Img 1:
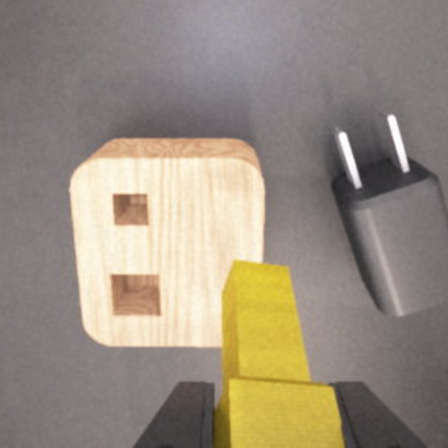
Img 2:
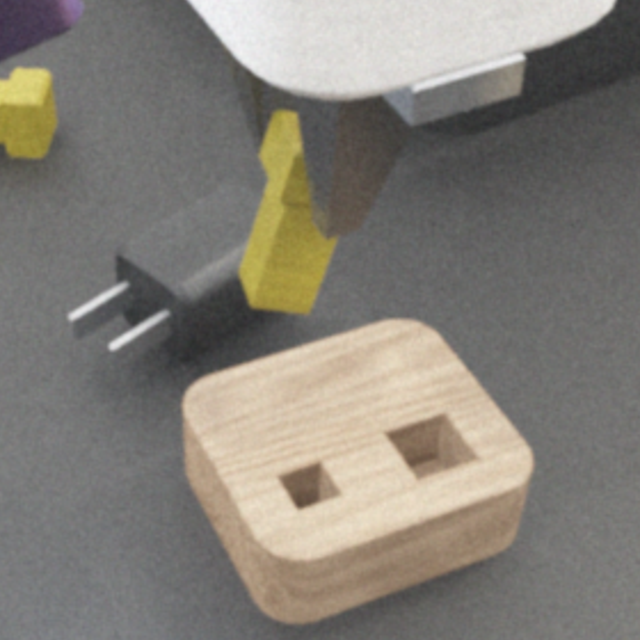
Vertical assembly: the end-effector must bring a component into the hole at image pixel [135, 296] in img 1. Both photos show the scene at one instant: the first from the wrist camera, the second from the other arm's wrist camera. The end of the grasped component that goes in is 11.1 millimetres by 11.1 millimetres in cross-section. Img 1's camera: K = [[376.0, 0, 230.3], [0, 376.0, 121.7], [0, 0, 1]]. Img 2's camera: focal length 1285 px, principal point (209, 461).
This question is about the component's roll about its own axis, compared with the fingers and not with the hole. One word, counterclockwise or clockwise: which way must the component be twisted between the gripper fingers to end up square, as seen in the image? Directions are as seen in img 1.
counterclockwise

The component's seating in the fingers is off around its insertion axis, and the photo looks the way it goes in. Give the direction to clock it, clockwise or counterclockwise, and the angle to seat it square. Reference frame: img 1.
counterclockwise, 14°

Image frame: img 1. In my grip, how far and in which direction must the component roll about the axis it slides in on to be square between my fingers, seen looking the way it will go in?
14° counterclockwise

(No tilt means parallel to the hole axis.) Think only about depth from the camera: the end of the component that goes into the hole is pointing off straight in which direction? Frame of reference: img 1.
Toward the camera

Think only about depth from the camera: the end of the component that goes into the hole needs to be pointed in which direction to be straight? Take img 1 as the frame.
Away from the camera

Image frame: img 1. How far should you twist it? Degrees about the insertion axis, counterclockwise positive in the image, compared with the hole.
+13

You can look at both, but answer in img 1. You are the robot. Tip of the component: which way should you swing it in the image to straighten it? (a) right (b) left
a

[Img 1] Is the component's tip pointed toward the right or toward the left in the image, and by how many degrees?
Toward the left, 5°

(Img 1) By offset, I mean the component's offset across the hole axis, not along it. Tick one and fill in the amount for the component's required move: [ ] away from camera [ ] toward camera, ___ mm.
Away from camera, 23 mm

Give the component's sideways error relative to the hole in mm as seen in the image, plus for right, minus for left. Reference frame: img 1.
+26 mm

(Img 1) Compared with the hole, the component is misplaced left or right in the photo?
Right

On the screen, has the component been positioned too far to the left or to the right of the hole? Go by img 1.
It has been positioned too far to the right.
